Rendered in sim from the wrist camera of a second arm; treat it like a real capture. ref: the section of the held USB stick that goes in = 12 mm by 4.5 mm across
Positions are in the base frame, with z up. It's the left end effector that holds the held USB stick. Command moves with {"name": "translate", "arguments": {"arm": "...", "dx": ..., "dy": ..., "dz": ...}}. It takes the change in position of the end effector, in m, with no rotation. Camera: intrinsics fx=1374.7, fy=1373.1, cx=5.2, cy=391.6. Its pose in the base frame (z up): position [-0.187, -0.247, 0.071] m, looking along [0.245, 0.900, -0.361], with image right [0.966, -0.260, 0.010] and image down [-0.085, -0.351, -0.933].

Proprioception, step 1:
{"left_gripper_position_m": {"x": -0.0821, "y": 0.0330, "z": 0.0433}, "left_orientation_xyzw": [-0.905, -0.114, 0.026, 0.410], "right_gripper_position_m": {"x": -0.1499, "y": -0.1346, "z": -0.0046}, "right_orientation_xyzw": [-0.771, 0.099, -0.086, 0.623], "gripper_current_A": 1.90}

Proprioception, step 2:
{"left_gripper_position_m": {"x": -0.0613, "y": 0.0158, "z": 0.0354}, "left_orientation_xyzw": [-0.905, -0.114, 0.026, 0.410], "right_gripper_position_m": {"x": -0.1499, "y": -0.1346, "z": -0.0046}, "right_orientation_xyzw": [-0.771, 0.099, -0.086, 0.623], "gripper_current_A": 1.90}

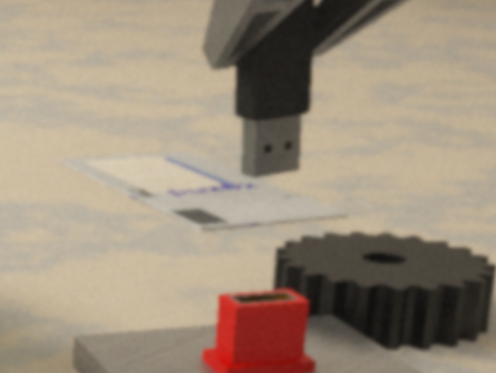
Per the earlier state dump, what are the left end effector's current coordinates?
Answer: {"x": -0.0613, "y": 0.0158, "z": 0.0354}
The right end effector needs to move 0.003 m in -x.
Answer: {"name": "translate", "arguments": {"arm": "right", "dx": -0.0030, "dy": 0.0000, "dz": 0.0000}}
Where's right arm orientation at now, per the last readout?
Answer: [-0.771, 0.099, -0.086, 0.623]
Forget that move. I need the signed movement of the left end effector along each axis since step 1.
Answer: {"x": 0.0208, "y": -0.0172, "z": -0.0079}
